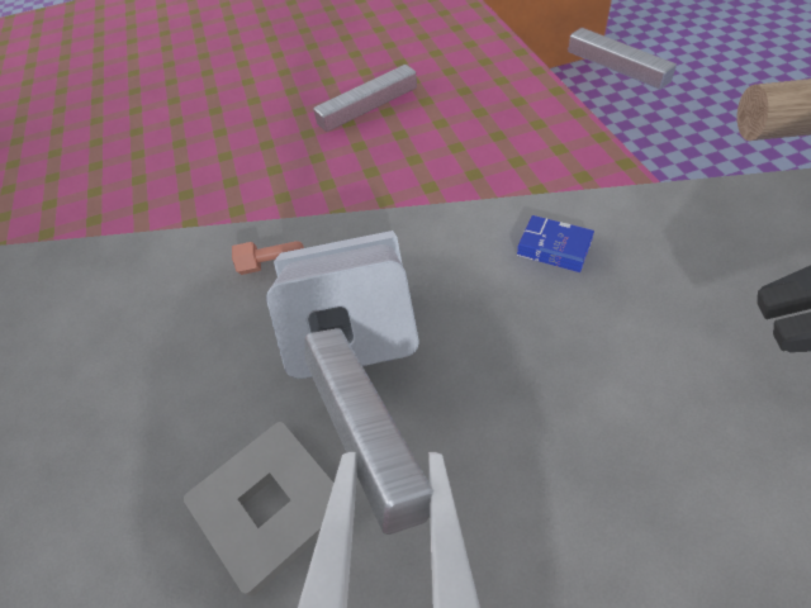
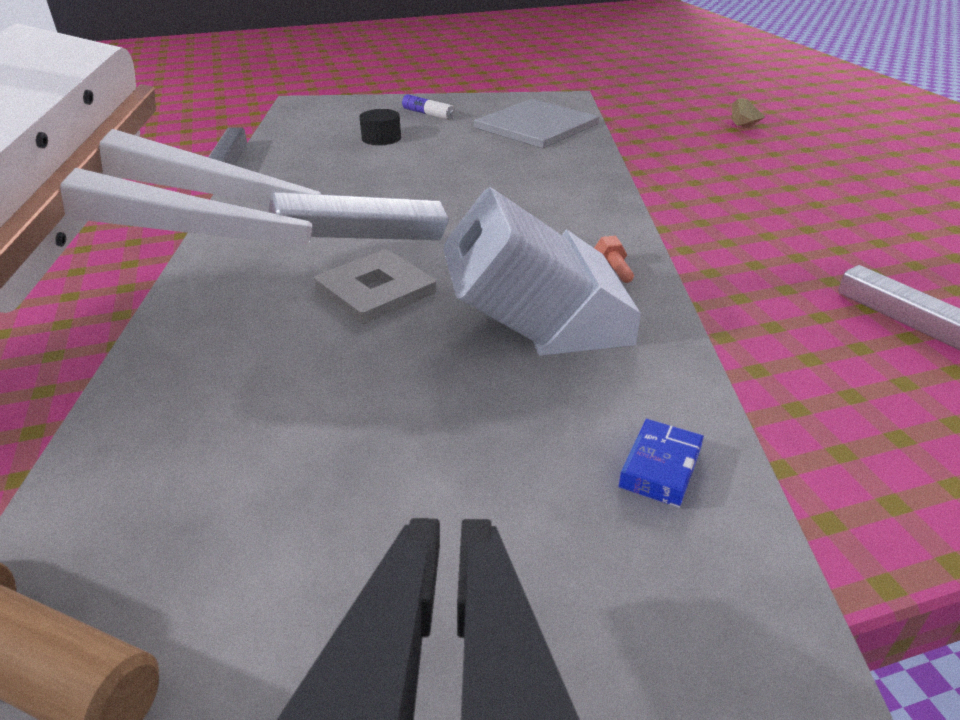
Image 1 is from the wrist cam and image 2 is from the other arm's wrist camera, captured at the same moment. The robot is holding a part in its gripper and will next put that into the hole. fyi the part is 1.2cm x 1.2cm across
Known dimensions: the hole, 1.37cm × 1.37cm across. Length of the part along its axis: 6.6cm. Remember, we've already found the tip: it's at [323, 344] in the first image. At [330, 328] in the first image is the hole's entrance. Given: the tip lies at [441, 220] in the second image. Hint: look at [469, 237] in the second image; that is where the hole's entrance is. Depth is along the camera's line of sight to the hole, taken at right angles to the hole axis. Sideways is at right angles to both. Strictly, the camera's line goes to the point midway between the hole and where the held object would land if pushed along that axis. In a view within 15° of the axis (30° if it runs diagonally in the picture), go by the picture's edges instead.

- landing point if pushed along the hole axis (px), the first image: [324, 333]
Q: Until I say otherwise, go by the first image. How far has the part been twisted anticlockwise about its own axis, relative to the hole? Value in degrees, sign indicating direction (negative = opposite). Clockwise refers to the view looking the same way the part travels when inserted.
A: -11
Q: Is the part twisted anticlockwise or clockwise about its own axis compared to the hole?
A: clockwise
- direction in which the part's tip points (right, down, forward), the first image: [-0.41, -0.52, 0.75]
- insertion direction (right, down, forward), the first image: [-0.10, -0.23, 0.97]
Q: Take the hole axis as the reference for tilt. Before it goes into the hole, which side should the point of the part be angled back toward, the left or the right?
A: It should be angled back toward the right.
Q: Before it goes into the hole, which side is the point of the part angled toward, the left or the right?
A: It's angled toward the left.
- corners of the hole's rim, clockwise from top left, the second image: [476, 217], [482, 232], [461, 258], [456, 242]
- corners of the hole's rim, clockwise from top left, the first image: [306, 313], [346, 305], [355, 343], [315, 351]
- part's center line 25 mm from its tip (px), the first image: [349, 396]
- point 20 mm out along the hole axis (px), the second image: [428, 212]
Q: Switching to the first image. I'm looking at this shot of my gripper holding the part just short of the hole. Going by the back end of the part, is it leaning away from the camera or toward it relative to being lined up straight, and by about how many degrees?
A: Away from the camera, 17°
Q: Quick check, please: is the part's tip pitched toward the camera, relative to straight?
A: Yes
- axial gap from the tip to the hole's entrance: 13 mm
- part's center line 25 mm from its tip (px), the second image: [381, 218]
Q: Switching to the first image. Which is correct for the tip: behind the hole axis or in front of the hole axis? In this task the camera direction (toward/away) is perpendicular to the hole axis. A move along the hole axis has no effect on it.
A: behind
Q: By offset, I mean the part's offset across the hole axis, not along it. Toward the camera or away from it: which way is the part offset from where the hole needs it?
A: Away
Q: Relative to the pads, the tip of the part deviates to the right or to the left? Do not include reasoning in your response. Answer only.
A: left
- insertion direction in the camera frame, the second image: [0.78, 0.40, 0.47]
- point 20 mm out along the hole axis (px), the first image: [328, 347]
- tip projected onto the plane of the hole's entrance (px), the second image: [467, 237]
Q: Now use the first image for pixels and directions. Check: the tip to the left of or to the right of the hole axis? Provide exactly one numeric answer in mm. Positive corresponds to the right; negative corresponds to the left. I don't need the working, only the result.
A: -2
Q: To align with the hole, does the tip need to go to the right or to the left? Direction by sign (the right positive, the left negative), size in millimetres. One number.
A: 2
